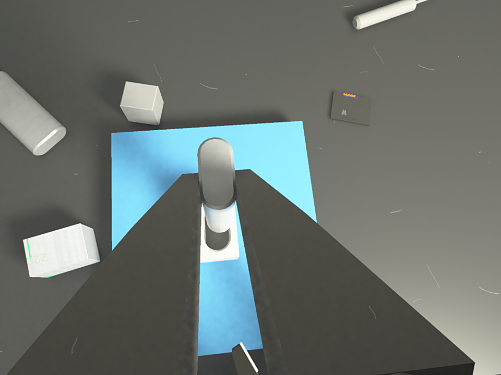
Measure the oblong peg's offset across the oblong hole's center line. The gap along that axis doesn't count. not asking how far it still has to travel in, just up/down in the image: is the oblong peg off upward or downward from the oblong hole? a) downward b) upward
b
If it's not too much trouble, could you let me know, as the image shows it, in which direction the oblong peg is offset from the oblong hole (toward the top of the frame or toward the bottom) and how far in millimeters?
Toward the top of the frame, 6.5 mm
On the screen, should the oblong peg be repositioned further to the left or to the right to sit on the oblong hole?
It should be repositioned further to the left.
